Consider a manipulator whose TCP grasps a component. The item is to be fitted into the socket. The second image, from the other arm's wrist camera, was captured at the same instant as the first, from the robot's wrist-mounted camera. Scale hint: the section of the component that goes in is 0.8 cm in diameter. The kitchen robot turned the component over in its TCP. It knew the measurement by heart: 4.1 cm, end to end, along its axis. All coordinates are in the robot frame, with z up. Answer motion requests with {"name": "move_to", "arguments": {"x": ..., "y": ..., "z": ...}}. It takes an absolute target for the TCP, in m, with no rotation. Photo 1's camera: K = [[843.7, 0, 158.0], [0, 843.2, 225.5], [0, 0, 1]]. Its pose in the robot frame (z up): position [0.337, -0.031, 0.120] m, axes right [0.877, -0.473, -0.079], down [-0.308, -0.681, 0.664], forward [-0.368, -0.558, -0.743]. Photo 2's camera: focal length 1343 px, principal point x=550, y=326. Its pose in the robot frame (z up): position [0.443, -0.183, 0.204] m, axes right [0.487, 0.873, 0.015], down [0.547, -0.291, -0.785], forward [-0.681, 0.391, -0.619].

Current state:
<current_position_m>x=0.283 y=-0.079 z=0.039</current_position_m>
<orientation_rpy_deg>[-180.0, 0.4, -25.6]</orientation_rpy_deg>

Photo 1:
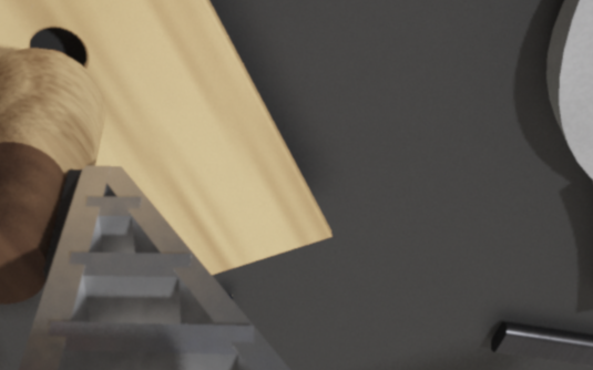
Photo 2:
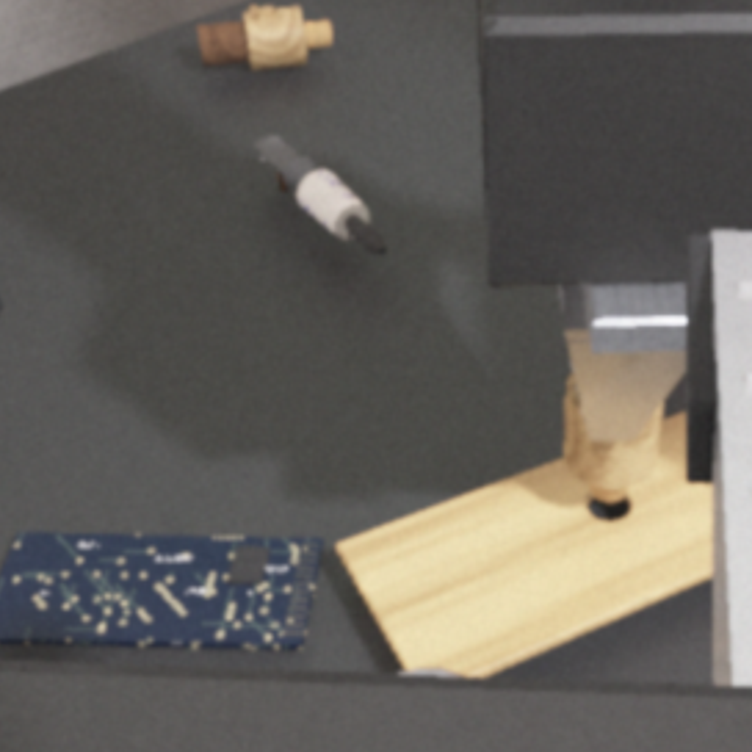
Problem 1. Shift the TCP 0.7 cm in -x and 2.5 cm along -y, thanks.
{"name": "move_to", "arguments": {"x": 0.276, "y": -0.104, "z": 0.039}}
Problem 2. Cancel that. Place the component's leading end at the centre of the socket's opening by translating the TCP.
{"name": "move_to", "arguments": {"x": 0.283, "y": -0.079, "z": 0.034}}
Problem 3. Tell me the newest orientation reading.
[-180.0, 0.4, -25.6]
